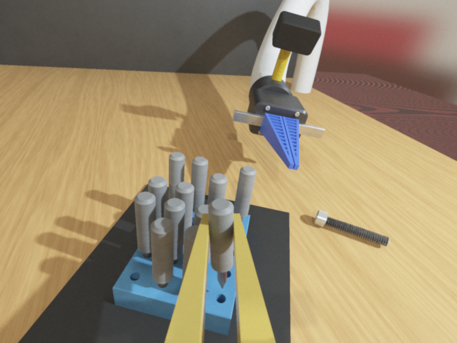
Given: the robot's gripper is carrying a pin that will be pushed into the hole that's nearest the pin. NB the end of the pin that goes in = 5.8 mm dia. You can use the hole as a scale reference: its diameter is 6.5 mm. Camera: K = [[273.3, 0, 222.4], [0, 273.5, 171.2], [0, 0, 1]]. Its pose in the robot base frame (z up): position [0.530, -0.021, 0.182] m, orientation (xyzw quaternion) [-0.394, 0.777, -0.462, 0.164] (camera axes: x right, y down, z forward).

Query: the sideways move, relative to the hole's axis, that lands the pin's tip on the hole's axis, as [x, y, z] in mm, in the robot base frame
[-1.5, 1.4, 0.0]

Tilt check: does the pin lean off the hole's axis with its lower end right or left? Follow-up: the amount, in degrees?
6.6 degrees right

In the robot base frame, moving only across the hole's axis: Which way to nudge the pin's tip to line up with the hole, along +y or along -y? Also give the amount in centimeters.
0.14 cm +y

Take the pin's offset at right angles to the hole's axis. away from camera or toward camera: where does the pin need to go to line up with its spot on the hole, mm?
toward camera, 2.0 mm

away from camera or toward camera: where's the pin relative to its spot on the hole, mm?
away from camera, 2.0 mm

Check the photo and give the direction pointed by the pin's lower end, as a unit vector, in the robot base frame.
[-0.07, -0.10, -0.99]

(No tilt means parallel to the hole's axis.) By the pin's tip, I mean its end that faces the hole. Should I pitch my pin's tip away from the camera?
No.

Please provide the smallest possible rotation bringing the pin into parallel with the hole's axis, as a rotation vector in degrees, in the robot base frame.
[6, -4, 0]
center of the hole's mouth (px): (220, 298)
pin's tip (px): (222, 288)
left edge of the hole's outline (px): (215, 297)
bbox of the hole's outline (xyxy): [215, 293, 225, 303]
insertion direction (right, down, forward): [-0.11, 0.85, 0.52]
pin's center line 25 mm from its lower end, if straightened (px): (227, 261)
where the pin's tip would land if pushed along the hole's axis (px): (221, 295)
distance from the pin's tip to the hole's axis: 0.20 cm
